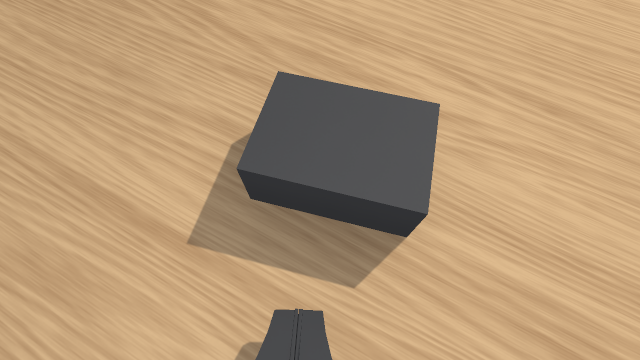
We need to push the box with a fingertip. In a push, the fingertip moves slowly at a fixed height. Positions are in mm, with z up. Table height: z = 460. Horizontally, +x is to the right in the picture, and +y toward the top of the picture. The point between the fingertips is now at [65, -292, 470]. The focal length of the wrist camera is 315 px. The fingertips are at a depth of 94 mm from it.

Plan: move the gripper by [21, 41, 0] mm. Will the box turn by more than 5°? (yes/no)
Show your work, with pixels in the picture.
The push goes from [298, 316] to [360, 191].
In the picture, it goes mostly up.
The center of mass is at [341, 153].
The push's line passes right of the center of mass.
Pushing up, right of the center of mass, turns it counterclockwise.
Answer: yes
